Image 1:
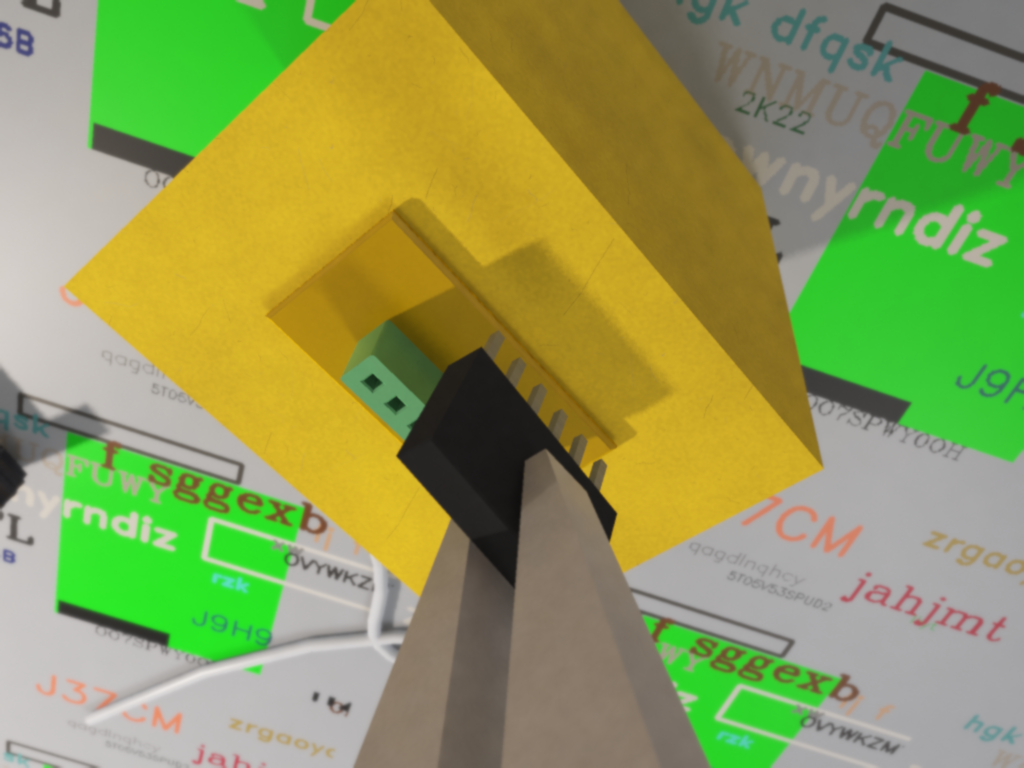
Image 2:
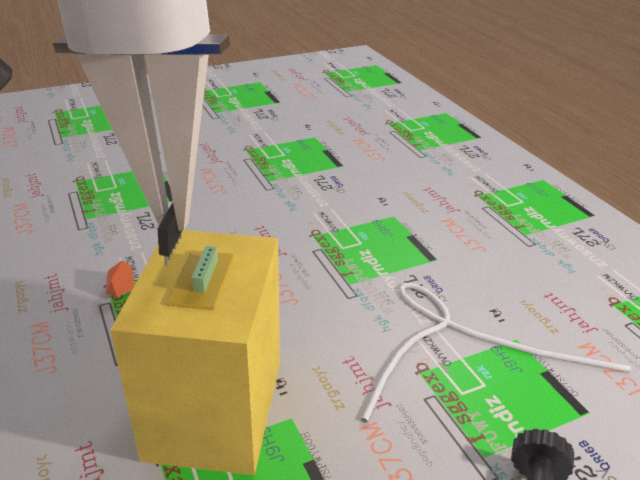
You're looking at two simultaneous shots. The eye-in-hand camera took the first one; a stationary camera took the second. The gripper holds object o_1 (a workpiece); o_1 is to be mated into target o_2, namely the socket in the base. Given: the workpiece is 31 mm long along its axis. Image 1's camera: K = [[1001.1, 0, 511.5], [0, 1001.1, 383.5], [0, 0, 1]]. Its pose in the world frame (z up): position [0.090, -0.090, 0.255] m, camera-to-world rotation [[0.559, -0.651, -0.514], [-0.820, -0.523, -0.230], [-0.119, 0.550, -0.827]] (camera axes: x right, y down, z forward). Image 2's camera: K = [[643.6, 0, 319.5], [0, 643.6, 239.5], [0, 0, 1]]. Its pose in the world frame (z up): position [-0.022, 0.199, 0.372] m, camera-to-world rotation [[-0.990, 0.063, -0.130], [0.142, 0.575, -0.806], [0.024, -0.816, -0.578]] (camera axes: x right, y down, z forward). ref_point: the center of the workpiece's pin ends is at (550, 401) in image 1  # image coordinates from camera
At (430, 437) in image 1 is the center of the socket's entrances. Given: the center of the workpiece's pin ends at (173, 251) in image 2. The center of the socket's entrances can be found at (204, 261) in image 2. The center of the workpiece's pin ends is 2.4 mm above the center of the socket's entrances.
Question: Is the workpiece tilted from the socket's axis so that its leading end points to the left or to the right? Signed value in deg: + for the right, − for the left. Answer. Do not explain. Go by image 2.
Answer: -4

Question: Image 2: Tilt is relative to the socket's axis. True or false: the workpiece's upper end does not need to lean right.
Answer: true

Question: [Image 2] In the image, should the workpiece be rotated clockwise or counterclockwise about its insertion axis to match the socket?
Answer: counterclockwise

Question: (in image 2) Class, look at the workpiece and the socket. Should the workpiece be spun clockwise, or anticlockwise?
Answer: anticlockwise

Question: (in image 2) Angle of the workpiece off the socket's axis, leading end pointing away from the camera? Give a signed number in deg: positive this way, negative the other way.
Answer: 7

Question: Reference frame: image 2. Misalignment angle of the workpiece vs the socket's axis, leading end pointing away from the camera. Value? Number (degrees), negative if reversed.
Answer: 7

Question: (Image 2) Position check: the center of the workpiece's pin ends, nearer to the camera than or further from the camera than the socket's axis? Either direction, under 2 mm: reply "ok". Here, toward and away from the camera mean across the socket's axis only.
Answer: further

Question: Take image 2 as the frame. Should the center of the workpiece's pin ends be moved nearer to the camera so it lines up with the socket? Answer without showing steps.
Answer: yes
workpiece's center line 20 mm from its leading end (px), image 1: (516, 487)
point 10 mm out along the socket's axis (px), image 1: (417, 478)
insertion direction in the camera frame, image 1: [0.12, -0.55, 0.83]
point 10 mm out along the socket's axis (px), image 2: (203, 248)
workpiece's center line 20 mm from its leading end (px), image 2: (172, 226)
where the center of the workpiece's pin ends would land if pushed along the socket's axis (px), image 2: (173, 254)
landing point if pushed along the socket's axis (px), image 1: (551, 392)

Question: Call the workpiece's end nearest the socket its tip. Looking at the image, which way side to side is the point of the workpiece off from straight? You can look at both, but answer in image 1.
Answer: Right
